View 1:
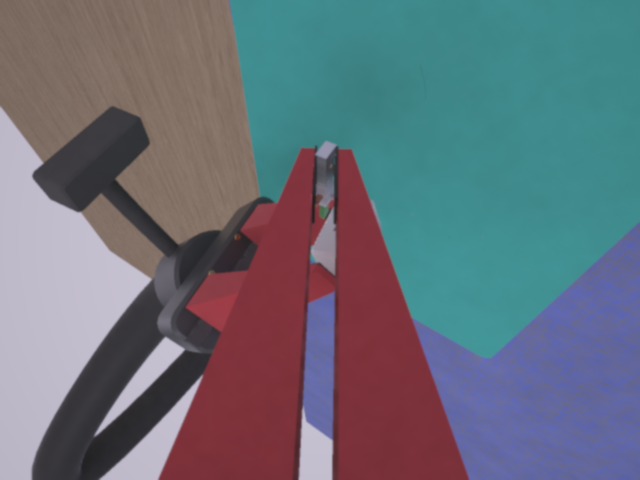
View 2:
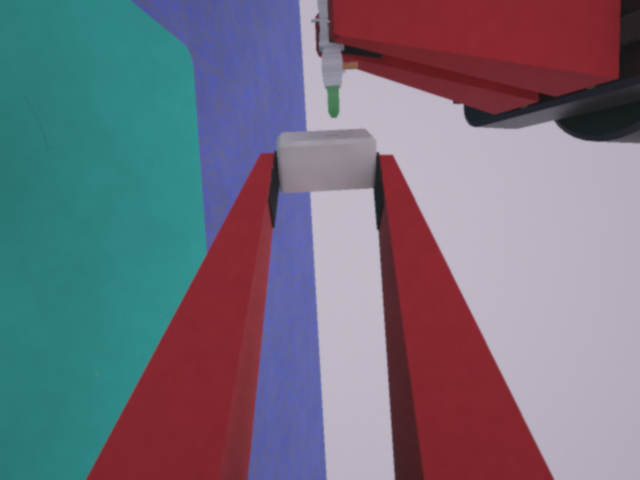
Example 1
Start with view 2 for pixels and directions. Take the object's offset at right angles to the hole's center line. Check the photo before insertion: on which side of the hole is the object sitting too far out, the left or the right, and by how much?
The right, 1.2 mm

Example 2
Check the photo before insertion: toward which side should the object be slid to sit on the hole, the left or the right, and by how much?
The left, 1.2 mm

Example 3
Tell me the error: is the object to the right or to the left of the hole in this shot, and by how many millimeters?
To the right, 1.2 millimeters

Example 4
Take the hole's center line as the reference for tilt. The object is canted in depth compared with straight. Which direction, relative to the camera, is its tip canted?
Toward the camera

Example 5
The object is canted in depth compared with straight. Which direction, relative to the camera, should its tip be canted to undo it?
Away from the camera

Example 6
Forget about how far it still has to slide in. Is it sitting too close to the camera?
Yes

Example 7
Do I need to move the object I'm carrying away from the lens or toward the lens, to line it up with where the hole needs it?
I need to move it away from the lens.

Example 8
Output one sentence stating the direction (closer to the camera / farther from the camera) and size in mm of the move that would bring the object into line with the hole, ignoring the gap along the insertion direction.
Move it 4.3 mm farther from the camera.
